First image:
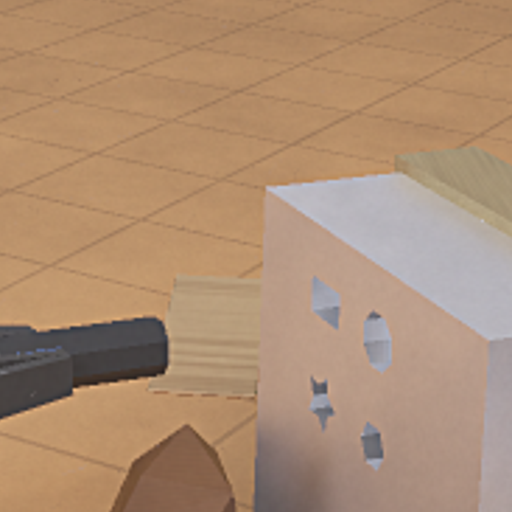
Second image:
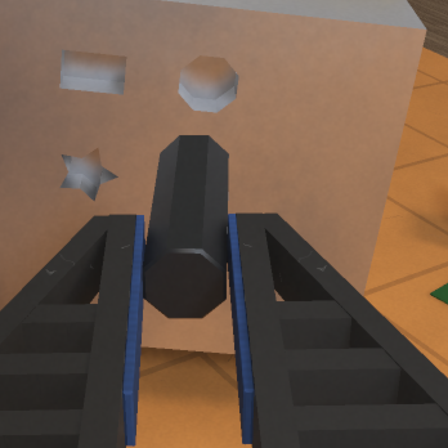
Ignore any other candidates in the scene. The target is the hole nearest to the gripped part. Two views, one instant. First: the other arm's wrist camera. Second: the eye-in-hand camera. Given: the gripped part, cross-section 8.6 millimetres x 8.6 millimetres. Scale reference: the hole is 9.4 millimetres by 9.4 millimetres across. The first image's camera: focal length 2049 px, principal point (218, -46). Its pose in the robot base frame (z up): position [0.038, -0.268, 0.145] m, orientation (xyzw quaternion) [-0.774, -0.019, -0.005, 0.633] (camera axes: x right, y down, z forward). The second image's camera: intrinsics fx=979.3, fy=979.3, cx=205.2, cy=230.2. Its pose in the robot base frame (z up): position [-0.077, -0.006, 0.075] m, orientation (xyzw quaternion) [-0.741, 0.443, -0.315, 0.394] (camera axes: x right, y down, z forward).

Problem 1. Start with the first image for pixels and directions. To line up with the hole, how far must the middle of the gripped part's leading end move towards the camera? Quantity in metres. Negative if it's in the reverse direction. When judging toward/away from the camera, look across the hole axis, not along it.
0.0015
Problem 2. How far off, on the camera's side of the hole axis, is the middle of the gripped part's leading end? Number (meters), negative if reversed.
-0.0015
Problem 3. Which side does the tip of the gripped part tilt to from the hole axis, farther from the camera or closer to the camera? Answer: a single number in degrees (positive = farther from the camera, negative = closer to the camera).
-3
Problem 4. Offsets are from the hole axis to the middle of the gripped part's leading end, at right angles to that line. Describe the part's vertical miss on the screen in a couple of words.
Too far up
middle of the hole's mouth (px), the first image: (377, 341)
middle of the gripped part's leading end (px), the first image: (160, 345)
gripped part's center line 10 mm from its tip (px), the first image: (100, 353)
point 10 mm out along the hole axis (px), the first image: (322, 350)
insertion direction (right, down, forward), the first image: [0.91, -0.05, 0.41]
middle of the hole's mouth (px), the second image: (208, 84)
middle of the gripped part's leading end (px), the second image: (194, 165)
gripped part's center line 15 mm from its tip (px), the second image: (189, 225)
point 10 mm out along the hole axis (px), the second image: (210, 108)
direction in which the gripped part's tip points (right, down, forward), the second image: [0.03, -0.51, 0.86]
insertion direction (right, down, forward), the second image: [-0.02, -0.50, 0.87]
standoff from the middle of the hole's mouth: 0.0371 m
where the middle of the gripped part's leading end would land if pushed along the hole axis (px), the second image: (191, 62)
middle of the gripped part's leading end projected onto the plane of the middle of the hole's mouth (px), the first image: (369, 315)
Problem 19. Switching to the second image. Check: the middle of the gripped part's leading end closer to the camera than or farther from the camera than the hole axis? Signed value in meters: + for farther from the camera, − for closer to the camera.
-0.0039
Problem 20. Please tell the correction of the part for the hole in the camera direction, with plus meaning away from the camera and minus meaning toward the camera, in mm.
+3.9 mm
